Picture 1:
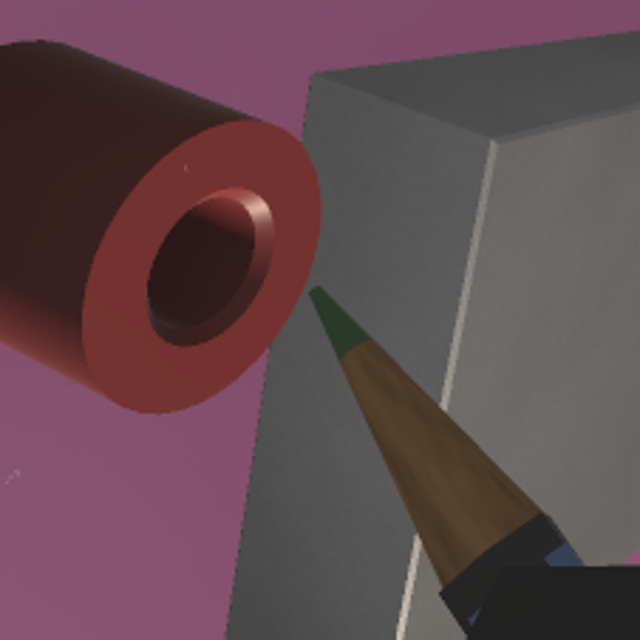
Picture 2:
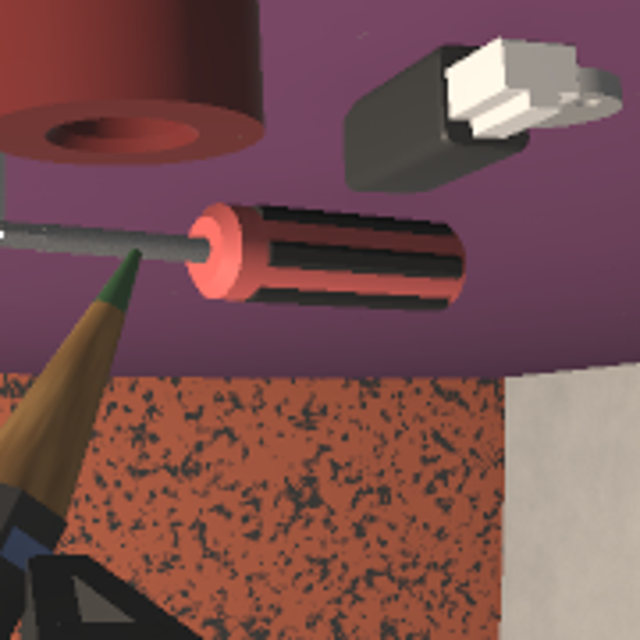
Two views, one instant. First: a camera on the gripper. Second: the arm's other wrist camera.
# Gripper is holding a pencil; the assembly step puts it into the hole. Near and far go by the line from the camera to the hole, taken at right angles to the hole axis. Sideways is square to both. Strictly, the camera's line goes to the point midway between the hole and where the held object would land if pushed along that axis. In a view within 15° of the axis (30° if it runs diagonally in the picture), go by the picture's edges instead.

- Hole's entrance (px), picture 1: (213, 267)
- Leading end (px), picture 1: (314, 289)
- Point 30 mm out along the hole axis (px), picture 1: (509, 401)
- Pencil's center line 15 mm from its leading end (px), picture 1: (417, 439)
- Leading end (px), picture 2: (136, 252)
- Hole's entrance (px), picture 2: (121, 136)
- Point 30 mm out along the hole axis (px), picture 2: (119, 474)
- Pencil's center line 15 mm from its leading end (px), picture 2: (67, 395)
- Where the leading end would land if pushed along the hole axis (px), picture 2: (135, 139)
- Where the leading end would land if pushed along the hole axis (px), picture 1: (219, 247)
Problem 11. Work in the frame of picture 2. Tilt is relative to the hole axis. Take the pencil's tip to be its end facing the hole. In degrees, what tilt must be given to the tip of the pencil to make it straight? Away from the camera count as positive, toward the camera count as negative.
-21°
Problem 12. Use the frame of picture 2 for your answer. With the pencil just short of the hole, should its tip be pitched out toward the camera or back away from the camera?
Out toward the camera
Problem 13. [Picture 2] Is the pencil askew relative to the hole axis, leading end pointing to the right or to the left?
Right
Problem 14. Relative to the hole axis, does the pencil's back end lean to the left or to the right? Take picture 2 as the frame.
Left
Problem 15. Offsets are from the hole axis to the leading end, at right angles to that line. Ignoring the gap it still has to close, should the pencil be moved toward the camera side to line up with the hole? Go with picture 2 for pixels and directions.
Yes
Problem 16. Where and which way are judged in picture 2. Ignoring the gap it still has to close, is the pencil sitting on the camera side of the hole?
No
